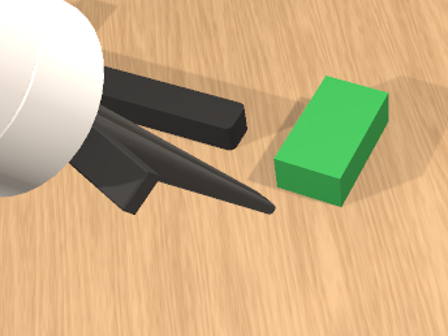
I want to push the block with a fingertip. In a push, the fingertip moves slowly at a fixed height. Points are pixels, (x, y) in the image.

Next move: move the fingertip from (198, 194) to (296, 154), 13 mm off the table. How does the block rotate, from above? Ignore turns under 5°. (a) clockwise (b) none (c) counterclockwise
c
